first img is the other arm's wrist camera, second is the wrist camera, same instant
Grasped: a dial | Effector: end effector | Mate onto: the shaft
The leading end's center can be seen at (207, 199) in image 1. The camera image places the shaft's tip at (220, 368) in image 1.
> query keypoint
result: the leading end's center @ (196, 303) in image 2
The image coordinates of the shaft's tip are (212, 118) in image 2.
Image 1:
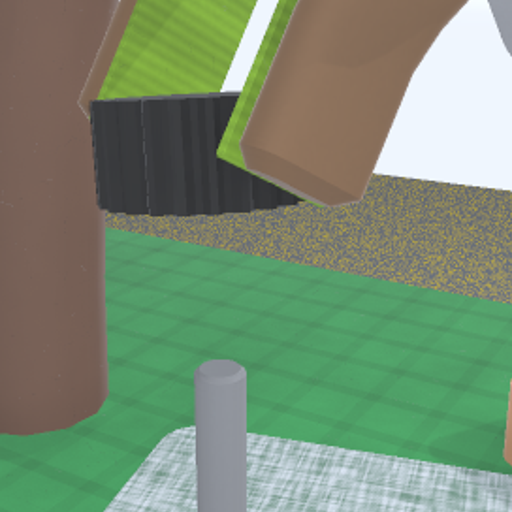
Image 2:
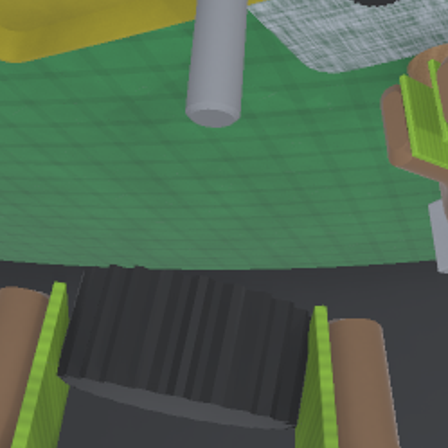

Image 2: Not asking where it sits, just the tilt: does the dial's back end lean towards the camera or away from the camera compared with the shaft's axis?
Towards
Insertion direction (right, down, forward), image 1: [0.01, 0.95, 0.31]
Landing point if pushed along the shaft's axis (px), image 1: (210, 371)
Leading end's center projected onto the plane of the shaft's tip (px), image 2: (212, 123)
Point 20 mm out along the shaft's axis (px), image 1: (218, 230)
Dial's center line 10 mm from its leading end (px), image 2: (179, 381)
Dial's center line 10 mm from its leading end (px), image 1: (203, 121)
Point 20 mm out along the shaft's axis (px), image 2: (199, 265)
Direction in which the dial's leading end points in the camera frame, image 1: [0.05, 0.98, 0.19]
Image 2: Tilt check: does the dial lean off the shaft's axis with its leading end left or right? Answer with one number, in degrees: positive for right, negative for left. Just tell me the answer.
7
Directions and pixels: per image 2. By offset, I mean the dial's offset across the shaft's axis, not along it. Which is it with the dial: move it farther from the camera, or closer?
Move it closer to the camera, 1.7 mm.
